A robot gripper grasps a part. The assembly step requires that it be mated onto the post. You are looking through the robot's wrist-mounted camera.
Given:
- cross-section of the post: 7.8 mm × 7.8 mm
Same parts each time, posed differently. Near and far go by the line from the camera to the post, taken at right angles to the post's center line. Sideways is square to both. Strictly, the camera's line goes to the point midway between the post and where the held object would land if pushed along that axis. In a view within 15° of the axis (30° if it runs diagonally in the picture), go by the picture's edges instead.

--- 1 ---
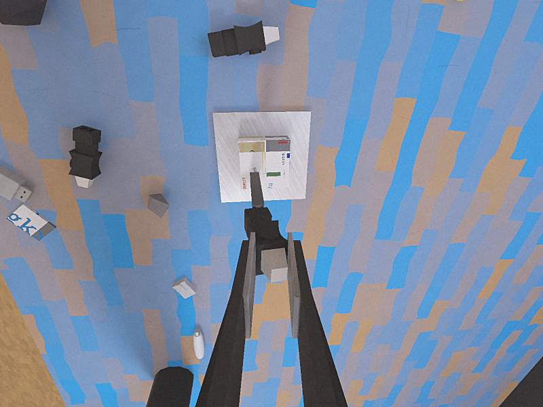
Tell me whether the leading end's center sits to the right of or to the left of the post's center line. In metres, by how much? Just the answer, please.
0.0021 m left

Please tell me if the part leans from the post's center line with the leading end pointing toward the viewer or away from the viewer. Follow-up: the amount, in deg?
1 degree toward

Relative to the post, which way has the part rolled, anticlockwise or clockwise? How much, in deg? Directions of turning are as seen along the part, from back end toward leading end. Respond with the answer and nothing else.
3 degrees clockwise

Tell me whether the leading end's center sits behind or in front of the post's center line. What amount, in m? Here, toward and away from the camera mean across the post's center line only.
0.0007 m in front

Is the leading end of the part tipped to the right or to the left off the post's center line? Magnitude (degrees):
9 degrees left
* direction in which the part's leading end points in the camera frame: [-0.25, -0.44, 0.86]

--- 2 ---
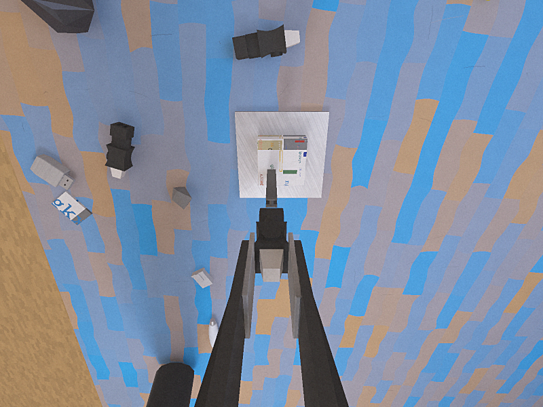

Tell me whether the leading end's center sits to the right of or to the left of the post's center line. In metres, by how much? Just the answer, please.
0.0000 m

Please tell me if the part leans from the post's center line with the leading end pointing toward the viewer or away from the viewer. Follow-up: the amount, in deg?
0 degrees

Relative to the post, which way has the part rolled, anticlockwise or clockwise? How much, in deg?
0 degrees

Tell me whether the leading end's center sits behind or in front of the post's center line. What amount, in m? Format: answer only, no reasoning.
0.0000 m

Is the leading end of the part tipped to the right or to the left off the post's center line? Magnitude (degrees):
0 degrees
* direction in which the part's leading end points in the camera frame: [0.00, -0.44, 0.90]

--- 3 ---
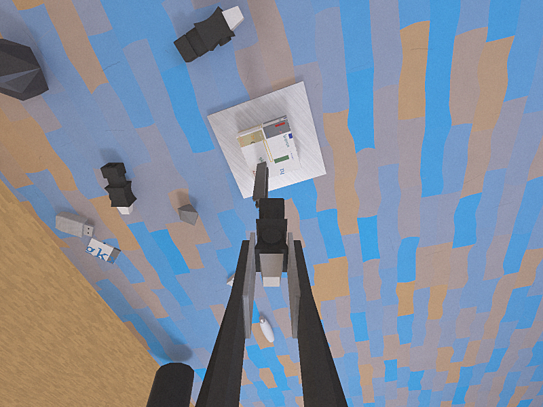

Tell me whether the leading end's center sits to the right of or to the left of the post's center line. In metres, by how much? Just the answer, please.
0.0073 m right

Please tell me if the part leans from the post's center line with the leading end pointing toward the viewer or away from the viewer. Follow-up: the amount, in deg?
10 degrees toward

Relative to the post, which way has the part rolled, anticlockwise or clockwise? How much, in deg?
19 degrees clockwise

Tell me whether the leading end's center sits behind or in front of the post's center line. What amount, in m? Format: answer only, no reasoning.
0.0038 m in front
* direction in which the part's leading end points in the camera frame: [0.01, -0.65, 0.76]

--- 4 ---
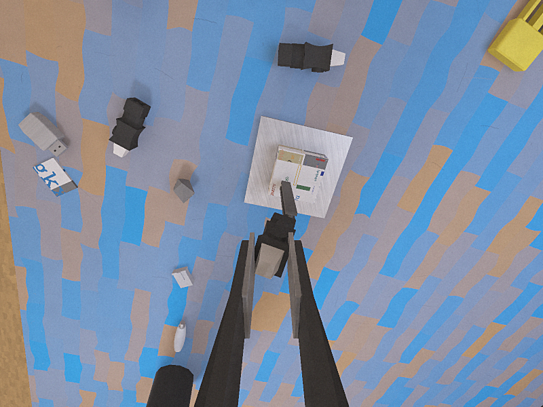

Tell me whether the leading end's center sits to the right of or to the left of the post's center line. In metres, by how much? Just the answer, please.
0.0061 m left

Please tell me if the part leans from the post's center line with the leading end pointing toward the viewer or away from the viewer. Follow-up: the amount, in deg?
9 degrees away

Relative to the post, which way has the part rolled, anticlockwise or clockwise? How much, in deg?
3 degrees clockwise

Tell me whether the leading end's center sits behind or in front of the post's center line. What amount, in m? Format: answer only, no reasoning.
0.0021 m in front

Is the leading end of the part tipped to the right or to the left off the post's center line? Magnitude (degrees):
10 degrees right
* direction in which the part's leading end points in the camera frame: [0.18, -0.29, 0.94]

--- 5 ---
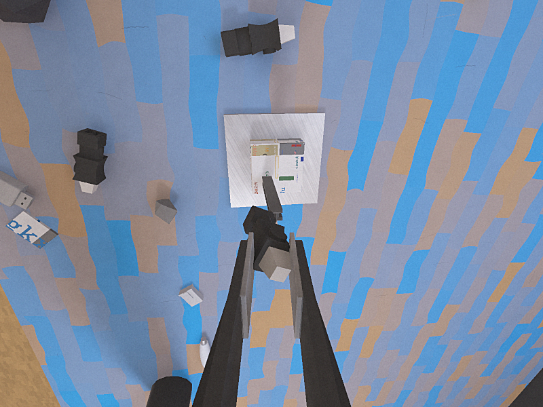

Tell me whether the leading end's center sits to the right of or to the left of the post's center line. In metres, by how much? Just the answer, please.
0.0117 m left

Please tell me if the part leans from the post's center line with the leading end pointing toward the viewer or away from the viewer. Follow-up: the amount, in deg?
2 degrees toward

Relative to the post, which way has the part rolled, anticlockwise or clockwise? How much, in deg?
28 degrees clockwise

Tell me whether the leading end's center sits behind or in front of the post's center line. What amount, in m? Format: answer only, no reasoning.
0.0022 m in front

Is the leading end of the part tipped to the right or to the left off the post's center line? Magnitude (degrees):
7 degrees left
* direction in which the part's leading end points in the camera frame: [-0.24, -0.43, 0.87]

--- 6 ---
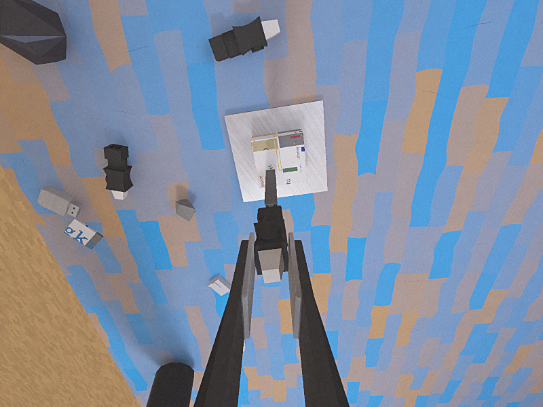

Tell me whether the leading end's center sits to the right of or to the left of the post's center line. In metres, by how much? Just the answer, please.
0.0001 m left

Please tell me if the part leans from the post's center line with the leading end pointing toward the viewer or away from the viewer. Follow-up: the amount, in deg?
0 degrees

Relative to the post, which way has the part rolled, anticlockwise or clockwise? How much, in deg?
0 degrees

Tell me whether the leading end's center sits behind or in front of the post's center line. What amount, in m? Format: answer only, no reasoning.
0.0002 m in front

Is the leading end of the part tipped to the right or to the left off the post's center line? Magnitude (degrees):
0 degrees
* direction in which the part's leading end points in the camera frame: [0.00, -0.47, 0.88]

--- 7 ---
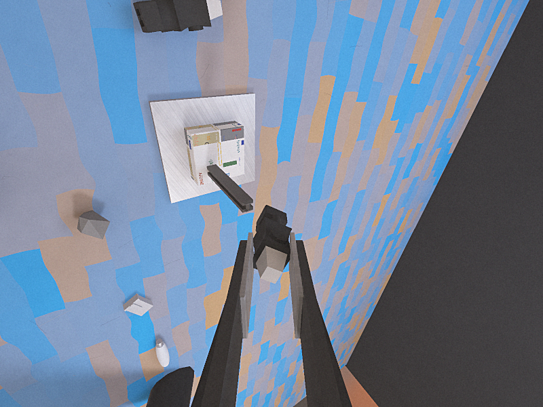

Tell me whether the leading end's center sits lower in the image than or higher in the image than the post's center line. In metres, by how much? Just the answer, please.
0.0049 m higher

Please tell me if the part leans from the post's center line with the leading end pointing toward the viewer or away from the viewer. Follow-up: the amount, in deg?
28 degrees away

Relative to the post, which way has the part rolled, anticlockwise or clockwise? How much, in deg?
26 degrees clockwise

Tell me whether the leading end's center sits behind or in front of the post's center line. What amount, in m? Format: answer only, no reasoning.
0.0044 m behind

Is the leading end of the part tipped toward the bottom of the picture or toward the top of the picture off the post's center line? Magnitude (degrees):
21 degrees up
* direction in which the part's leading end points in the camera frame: [0.00, -0.44, 0.90]

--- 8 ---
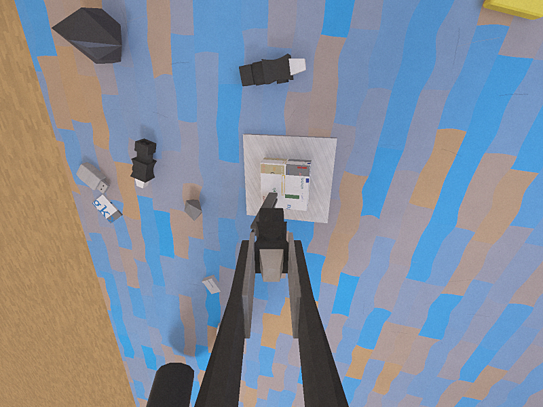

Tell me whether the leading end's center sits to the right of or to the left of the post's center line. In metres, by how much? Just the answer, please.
0.0054 m right

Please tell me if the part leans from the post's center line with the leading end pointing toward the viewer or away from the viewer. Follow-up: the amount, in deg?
5 degrees away

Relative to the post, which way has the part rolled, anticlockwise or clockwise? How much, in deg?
0 degrees

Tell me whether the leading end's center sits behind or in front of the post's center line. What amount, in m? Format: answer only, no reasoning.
0.0229 m in front

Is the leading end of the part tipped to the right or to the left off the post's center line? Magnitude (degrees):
11 degrees left
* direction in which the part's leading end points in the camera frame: [0.00, -0.44, 0.90]
